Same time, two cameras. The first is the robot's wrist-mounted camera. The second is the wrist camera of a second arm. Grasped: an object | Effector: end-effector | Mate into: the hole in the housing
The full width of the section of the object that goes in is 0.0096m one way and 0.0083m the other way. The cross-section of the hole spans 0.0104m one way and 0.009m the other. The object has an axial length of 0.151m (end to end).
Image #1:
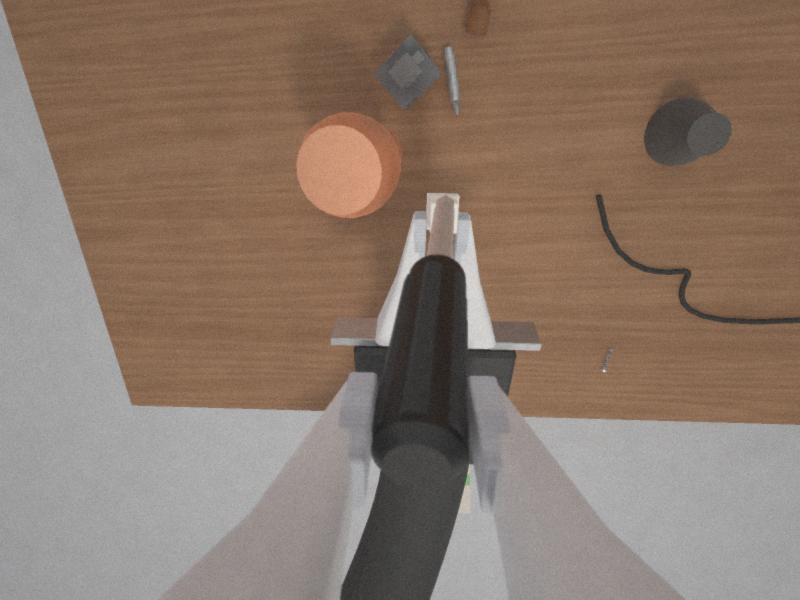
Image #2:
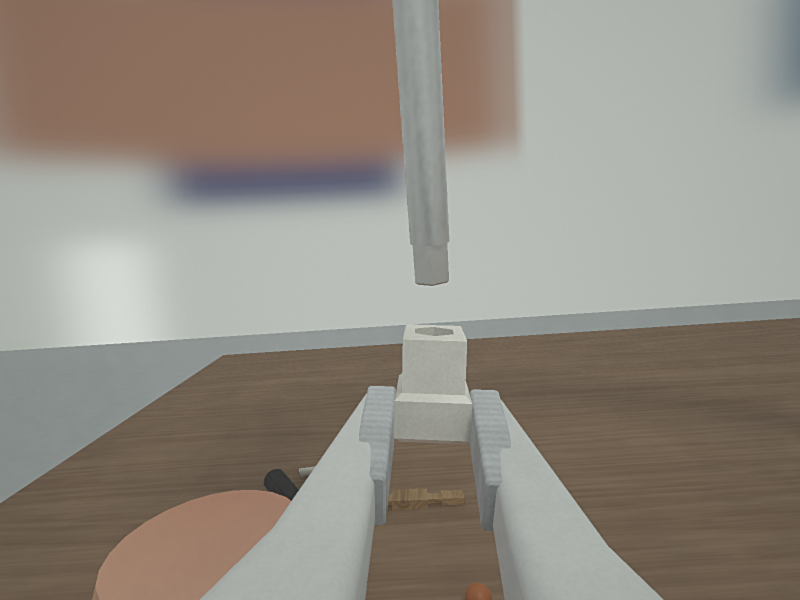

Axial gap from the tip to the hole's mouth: 10.8 mm
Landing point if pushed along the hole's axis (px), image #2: (430, 323)
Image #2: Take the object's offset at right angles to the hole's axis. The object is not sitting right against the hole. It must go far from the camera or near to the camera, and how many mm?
Near to the camera, by 9.3 mm.
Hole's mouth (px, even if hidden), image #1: (444, 218)
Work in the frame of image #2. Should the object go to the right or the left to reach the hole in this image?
The right
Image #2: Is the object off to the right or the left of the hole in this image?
The left
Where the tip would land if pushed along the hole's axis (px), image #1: (443, 200)
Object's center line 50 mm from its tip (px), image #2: (418, 60)
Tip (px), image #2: (432, 281)
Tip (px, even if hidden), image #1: (445, 204)
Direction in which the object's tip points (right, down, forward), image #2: [0.08, 0.95, 0.30]
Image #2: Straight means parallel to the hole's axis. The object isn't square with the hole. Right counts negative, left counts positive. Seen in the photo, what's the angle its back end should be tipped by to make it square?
-4.8°
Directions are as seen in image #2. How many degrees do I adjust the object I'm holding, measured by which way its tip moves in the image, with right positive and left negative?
-4.8°
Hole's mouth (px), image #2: (434, 331)
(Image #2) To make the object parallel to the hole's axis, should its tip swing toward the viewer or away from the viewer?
Toward
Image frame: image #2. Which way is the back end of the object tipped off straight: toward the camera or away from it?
The back end is tipped toward the camera.
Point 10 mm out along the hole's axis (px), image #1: (445, 222)
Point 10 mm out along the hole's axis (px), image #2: (435, 288)
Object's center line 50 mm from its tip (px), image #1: (440, 249)
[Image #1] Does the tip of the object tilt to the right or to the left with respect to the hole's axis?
Right
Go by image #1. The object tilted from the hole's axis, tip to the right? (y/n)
Yes
